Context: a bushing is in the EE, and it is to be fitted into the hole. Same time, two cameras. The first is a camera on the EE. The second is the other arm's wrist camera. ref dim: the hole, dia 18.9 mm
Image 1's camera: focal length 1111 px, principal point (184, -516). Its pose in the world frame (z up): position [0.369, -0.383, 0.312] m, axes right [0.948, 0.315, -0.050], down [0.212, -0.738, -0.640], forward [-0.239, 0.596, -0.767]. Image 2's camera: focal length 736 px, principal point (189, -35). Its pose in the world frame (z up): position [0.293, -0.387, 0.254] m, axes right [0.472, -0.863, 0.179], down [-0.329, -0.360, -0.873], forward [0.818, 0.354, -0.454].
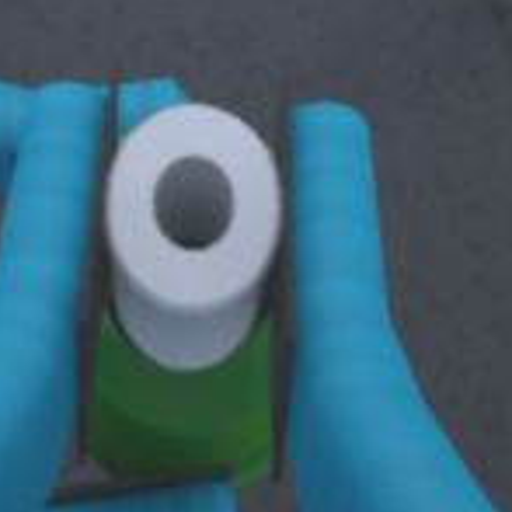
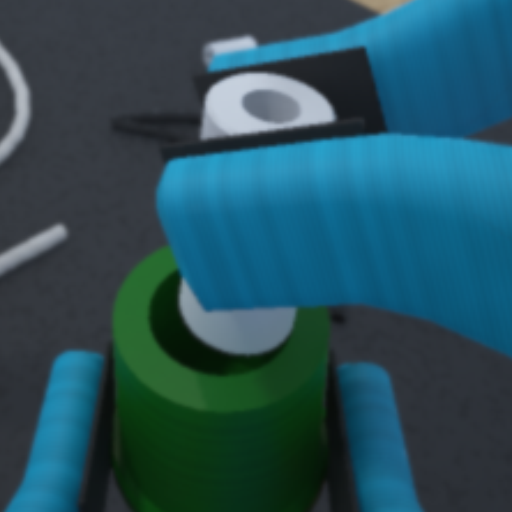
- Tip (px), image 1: (186, 277)
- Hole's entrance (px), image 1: (188, 259)
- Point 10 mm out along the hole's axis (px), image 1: (190, 224)
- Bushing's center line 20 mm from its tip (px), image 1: (191, 231)
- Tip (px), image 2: (237, 304)
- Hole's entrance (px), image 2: (220, 311)
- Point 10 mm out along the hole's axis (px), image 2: (221, 251)
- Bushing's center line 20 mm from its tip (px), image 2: (258, 178)
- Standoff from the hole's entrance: 1.9 mm
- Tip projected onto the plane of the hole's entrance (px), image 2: (236, 315)
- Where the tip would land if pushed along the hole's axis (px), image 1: (186, 283)
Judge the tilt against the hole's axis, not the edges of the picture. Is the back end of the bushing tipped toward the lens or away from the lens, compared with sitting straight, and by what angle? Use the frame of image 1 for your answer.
Toward the lens, 6°
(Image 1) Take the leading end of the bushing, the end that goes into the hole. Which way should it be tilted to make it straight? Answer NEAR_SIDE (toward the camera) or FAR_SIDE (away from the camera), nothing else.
NEAR_SIDE
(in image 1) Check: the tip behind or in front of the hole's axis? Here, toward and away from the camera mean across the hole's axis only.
In front
